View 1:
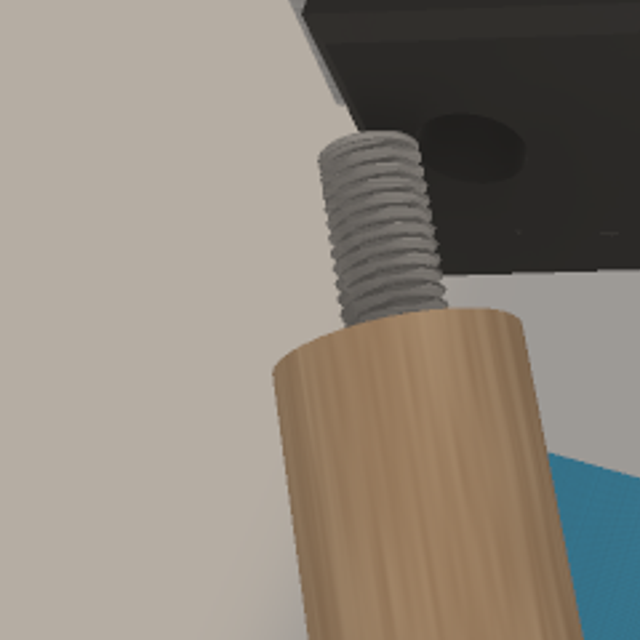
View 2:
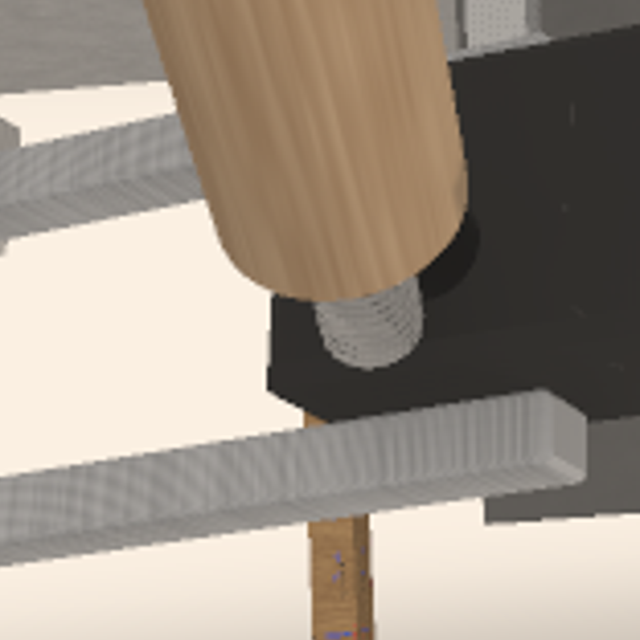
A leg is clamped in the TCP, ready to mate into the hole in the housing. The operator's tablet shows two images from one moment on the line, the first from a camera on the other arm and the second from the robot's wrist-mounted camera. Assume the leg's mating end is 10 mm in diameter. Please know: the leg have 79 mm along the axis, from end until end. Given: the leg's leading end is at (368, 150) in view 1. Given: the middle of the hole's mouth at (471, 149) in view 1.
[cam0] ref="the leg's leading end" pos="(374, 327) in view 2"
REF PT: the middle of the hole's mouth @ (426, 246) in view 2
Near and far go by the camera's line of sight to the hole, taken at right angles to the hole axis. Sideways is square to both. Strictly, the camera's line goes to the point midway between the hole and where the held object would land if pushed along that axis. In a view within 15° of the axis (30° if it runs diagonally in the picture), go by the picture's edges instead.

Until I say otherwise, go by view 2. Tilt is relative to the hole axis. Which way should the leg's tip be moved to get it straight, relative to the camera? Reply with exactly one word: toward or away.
toward

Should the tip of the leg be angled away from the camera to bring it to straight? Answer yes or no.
no

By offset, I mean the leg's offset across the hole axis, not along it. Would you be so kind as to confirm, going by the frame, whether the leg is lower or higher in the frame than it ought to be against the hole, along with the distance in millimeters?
Lower, 9 mm

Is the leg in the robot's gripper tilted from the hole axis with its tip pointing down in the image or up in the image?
down

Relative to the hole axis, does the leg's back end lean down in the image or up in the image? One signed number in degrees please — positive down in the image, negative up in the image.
-23
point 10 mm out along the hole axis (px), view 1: (455, 228)
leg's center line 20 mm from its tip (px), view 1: (399, 340)
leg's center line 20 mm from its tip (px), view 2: (343, 204)
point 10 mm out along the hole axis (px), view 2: (381, 212)
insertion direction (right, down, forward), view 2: [0.30, 0.42, 0.85]
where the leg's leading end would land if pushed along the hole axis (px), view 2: (387, 336)
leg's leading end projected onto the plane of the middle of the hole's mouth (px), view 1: (374, 127)
